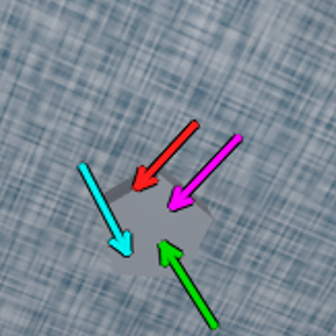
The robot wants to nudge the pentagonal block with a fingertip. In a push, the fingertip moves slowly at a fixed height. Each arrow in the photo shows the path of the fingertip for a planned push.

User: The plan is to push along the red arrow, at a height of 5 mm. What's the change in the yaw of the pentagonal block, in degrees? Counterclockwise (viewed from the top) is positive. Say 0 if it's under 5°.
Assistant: 25
